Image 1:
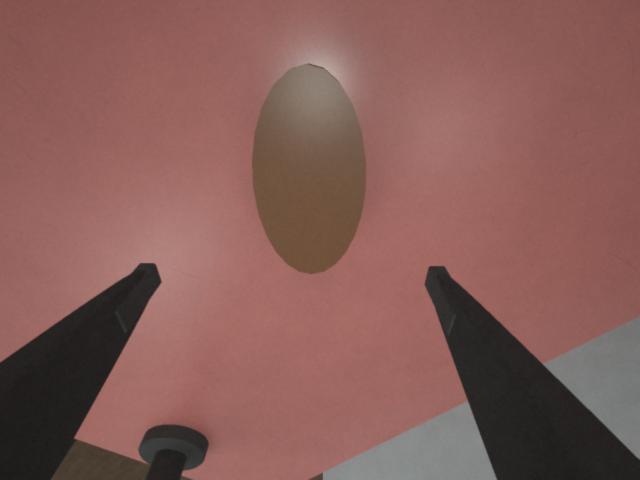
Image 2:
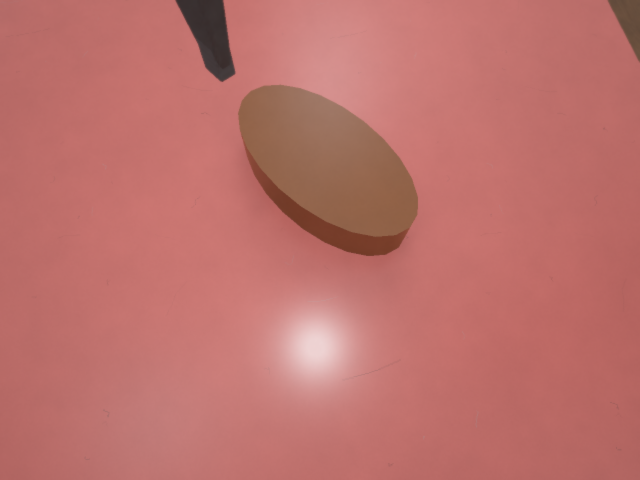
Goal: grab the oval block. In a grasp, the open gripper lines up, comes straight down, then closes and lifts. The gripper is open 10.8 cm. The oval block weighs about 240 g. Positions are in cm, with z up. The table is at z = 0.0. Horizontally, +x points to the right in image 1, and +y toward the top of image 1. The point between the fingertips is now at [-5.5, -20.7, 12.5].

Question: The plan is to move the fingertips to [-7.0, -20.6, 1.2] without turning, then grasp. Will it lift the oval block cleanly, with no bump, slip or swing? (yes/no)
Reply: no

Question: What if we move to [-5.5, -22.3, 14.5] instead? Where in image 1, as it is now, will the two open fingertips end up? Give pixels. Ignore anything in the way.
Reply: [147, 340] and [434, 342]

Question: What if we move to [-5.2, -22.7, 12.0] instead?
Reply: [182, 302] and [421, 304]

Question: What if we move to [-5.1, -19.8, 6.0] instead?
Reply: [213, 191] and [401, 193]

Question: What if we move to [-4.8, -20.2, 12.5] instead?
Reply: [172, 262] and [444, 265]

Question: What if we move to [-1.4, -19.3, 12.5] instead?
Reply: [255, 244] and [537, 247]

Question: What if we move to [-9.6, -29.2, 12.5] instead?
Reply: [126, 396] and [323, 398]

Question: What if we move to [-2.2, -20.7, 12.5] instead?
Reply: [239, 272] and [505, 275]

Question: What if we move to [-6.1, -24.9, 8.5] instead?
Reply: [199, 288] and [382, 289]
